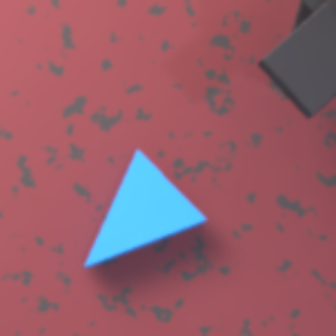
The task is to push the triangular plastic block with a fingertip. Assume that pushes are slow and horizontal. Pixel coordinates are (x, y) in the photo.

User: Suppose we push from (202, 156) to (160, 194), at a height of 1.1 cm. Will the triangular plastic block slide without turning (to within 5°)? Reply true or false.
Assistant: true
